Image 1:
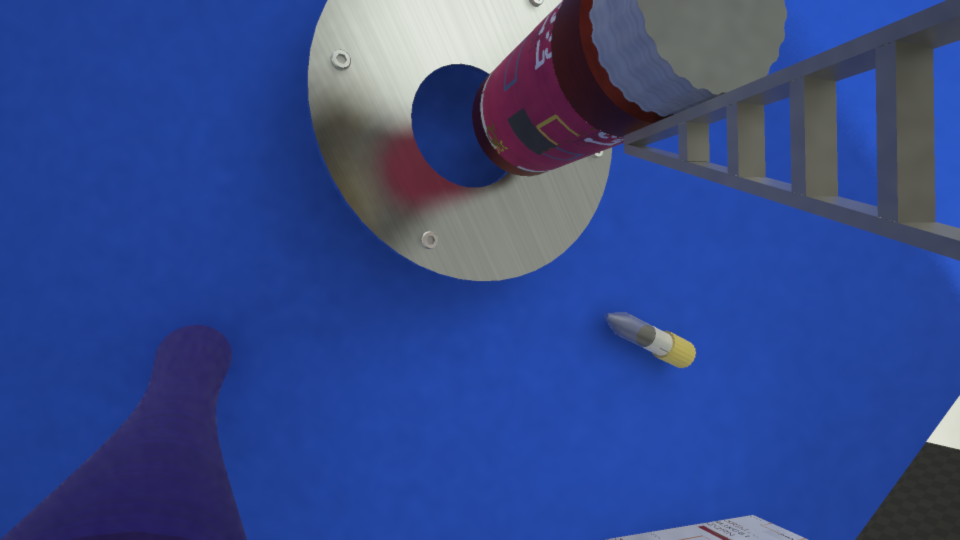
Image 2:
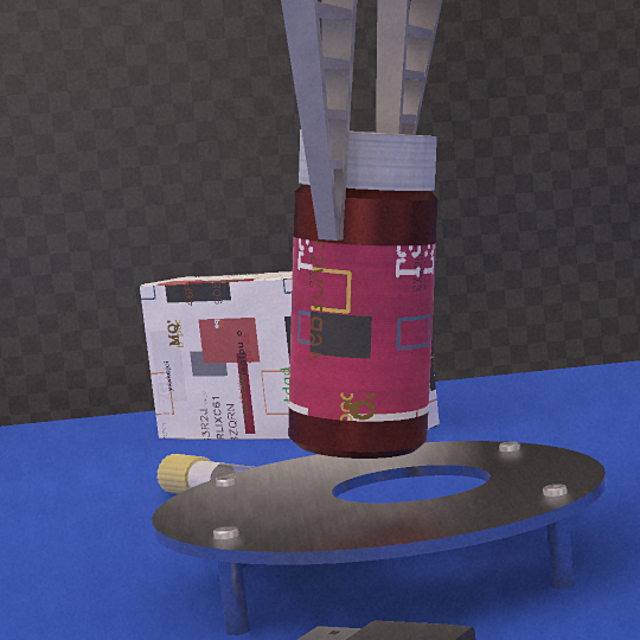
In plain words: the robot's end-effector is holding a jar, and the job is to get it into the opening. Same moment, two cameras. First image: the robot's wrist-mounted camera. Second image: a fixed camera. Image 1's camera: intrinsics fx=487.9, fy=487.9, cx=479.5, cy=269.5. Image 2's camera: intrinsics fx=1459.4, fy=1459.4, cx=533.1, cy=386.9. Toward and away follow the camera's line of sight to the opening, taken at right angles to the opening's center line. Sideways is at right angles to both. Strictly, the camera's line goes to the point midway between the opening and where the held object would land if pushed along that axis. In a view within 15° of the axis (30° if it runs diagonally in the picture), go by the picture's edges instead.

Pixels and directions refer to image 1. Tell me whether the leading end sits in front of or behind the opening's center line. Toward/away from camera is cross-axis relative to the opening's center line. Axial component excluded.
behind
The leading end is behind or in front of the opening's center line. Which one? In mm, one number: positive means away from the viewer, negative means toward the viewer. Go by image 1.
11
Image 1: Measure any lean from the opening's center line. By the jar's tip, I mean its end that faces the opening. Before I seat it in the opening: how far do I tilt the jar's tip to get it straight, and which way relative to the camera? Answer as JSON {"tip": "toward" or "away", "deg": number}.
{"tip": "toward", "deg": 7}
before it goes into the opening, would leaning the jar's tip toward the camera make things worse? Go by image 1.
no
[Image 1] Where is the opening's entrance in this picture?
(469, 126)
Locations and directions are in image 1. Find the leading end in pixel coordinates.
(521, 122)
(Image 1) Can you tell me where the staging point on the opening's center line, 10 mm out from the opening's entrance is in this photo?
(485, 116)
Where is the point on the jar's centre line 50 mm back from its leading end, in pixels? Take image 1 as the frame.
(626, 54)
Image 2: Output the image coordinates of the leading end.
(357, 444)
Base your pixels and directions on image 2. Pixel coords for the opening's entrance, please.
(411, 483)
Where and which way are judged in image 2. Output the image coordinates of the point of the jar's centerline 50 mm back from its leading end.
(365, 231)
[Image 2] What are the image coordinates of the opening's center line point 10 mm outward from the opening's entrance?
(406, 441)
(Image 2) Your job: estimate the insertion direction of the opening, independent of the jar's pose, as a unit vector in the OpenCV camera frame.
[0.08, 0.98, 0.16]
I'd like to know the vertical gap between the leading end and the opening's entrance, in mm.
9 mm
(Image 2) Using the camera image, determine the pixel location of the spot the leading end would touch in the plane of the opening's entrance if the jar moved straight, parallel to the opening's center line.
(361, 483)
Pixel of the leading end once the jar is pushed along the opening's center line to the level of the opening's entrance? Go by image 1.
(504, 131)
